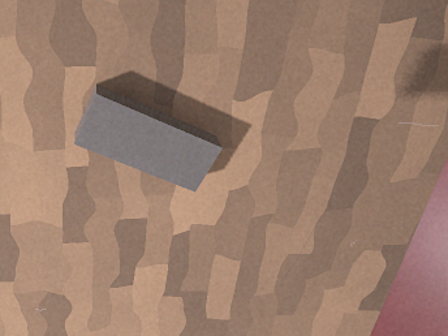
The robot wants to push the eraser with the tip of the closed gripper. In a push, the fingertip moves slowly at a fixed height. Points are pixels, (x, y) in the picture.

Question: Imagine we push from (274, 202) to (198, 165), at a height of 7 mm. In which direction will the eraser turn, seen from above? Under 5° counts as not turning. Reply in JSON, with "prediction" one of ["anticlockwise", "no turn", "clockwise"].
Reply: {"prediction": "no turn"}

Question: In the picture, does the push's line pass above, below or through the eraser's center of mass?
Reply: Through it
